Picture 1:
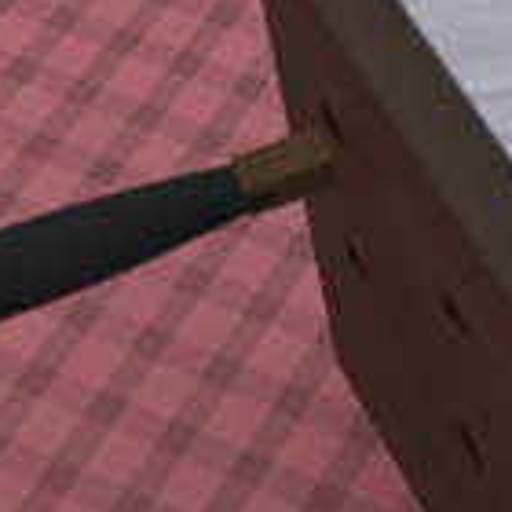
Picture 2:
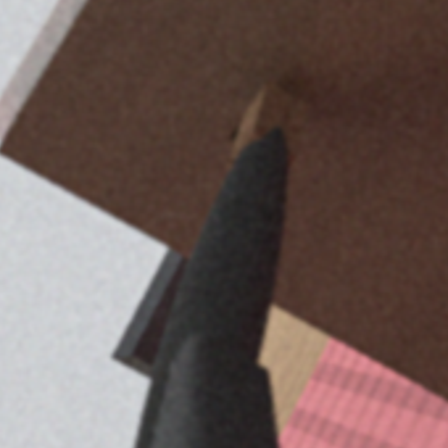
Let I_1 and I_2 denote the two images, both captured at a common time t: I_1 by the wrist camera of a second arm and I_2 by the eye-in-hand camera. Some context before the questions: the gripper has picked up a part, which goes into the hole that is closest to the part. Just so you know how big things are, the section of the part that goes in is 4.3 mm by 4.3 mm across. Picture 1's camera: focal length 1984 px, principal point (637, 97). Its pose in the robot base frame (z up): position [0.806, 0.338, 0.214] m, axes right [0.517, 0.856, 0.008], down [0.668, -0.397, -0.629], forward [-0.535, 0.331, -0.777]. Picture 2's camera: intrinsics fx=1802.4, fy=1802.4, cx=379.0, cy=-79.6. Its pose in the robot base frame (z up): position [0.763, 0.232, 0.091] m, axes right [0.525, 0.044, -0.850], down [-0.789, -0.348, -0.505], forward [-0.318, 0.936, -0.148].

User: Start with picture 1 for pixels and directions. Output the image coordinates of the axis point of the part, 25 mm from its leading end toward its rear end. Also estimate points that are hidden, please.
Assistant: (66, 250)
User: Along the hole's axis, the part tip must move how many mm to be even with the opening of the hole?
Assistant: 1.9 mm
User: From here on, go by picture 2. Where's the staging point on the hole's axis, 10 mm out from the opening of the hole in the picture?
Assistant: (256, 186)
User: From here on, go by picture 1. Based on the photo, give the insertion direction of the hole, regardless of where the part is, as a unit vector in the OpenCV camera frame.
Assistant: [0.86, -0.40, 0.33]
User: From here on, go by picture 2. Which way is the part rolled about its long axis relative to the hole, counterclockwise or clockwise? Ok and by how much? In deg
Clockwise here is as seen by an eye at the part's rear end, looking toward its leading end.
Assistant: 0 deg
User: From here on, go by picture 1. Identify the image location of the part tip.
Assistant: (329, 155)
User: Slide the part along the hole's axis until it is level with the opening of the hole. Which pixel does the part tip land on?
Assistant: (347, 147)
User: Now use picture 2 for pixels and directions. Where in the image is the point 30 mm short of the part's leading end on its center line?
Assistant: (217, 324)
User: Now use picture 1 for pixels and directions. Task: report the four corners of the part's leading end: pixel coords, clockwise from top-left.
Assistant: (318, 125), (334, 158), (339, 185), (323, 153)
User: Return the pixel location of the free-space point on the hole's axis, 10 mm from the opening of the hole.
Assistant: (235, 173)
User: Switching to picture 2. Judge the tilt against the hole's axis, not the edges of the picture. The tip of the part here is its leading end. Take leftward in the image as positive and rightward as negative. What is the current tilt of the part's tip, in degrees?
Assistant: -2°
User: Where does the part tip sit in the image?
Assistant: (276, 109)
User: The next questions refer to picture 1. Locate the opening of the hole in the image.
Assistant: (333, 129)
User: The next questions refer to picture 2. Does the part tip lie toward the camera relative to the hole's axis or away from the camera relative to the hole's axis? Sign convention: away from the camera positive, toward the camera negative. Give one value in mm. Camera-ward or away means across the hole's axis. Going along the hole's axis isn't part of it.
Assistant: -3.3
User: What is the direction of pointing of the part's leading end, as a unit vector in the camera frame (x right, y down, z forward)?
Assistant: [0.09, -0.42, 0.90]
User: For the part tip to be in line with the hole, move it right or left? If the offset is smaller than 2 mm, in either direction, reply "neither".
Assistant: neither
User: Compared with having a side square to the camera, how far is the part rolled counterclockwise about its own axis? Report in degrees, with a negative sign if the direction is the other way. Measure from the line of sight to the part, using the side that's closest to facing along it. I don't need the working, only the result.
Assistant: -17
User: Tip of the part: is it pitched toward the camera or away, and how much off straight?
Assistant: Toward, 5°
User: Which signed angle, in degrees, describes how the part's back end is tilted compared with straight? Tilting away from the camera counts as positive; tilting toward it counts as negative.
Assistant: +5°
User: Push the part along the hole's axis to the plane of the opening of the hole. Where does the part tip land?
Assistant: (279, 99)
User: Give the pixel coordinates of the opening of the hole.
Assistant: (268, 131)
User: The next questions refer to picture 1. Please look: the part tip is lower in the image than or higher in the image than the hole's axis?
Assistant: Lower
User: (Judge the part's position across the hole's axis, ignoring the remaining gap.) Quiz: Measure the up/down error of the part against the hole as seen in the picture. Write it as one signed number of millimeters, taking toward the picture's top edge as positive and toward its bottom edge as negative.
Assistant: -2.1 mm
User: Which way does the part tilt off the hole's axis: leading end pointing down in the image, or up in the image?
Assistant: Down
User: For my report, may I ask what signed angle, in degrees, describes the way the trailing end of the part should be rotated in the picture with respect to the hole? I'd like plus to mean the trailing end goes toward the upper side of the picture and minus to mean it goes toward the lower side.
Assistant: -4°
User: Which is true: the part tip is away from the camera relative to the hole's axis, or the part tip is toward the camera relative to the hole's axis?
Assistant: Toward
